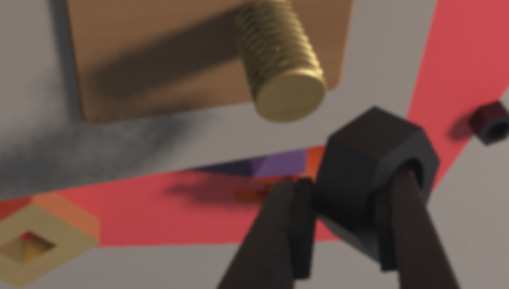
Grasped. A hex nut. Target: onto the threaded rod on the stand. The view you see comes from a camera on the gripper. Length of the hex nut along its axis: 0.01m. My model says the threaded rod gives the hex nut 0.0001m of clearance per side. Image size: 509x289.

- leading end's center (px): (352, 168)
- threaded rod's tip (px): (291, 98)
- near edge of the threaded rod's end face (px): (282, 74)
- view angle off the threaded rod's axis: 49°
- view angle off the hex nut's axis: 58°
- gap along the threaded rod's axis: 5 mm
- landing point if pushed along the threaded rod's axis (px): (342, 143)
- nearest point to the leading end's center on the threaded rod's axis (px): (300, 124)
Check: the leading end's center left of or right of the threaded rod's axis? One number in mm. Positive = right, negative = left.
5
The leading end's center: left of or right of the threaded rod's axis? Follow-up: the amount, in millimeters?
5 mm right
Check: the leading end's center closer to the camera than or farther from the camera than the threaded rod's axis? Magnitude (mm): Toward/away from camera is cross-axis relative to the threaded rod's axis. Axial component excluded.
16 mm farther
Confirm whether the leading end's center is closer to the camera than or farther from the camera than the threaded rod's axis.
farther
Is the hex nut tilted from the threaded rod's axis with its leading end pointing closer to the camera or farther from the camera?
farther
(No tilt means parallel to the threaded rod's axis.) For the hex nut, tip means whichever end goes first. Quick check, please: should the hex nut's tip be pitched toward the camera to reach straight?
Yes
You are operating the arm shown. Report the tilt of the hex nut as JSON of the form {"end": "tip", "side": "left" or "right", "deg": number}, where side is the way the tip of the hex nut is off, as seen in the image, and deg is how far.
{"end": "tip", "side": "left", "deg": 33}
